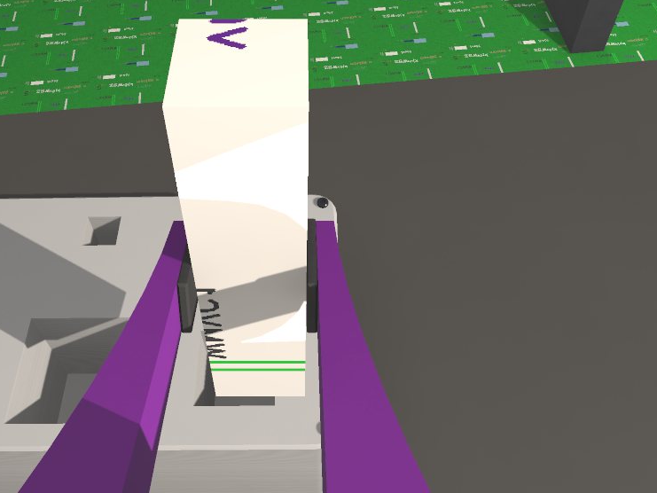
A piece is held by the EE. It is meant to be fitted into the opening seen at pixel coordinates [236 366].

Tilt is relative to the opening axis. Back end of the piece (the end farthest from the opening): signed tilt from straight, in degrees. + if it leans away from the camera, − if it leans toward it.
3°
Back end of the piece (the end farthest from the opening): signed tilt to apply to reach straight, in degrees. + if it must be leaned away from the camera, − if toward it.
-3°
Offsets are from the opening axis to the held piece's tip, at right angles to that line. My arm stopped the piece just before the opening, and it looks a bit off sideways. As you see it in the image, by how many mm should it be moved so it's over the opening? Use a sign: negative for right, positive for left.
+8 mm
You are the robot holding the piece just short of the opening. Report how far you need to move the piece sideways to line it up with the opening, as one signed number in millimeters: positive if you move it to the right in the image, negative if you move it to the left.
-8 mm
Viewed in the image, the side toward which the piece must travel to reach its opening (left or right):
Left
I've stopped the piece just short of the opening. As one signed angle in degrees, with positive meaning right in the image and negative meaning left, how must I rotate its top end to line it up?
-2°
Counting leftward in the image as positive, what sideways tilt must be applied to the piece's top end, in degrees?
2°
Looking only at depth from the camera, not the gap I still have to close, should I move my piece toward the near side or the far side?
Toward the far side.
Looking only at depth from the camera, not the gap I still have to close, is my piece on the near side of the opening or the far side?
It's on the near side.
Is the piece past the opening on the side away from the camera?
No
